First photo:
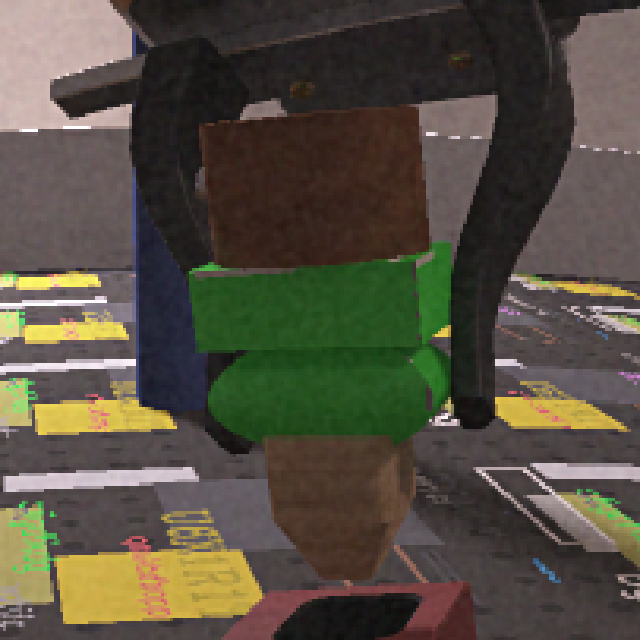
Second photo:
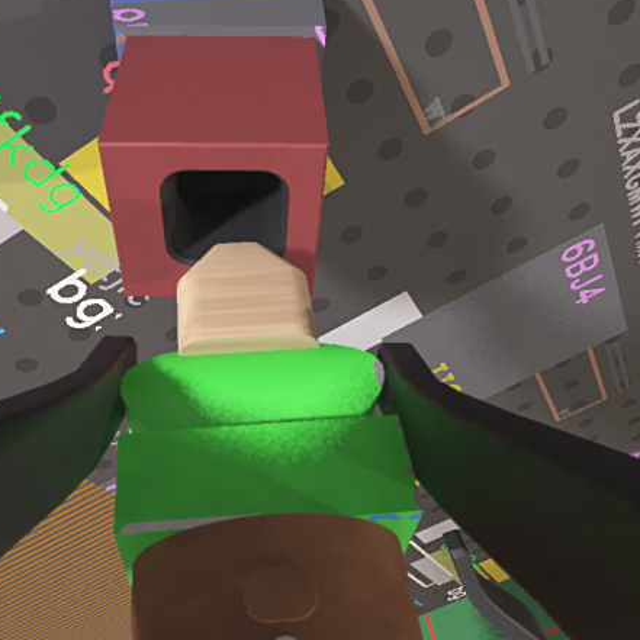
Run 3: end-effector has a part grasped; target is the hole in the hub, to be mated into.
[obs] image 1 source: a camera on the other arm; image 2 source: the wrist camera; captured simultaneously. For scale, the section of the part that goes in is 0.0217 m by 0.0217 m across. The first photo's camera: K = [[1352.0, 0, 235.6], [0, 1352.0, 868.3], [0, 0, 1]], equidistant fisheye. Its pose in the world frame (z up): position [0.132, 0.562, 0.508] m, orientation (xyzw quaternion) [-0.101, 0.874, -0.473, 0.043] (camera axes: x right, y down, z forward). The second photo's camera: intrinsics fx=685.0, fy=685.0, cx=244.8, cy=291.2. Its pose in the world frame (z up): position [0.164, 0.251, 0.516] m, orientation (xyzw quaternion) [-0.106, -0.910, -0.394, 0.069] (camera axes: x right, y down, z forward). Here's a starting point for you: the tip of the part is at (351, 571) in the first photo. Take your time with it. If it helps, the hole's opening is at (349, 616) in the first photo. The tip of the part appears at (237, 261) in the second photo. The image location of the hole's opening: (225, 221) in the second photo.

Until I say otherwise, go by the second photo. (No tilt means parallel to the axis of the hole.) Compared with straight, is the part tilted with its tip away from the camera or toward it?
It's tilted with its tip toward the camera.

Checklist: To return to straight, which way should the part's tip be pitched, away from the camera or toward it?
The tip should be pitched 2° away from the camera.

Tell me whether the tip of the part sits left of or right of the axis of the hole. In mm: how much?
right, 3 mm

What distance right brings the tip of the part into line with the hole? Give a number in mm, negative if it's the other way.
-3

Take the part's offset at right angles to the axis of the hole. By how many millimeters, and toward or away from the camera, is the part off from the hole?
2 mm away from the camera.

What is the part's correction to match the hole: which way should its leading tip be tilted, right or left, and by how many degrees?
Right, 5 degrees

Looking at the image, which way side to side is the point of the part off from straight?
Left

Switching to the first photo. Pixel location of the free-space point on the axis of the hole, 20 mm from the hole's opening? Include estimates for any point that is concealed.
(331, 510)

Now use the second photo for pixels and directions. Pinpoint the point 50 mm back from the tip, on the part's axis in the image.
(263, 518)

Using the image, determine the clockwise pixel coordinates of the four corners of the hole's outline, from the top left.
(162, 173), (286, 174), (281, 263), (171, 263)

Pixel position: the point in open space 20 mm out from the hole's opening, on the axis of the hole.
(221, 296)

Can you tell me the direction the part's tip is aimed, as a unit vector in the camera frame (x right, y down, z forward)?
[-0.08, -0.74, 0.67]

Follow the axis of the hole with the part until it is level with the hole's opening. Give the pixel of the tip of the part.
(237, 228)

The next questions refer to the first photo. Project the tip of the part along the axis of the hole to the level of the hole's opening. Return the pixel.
(359, 619)
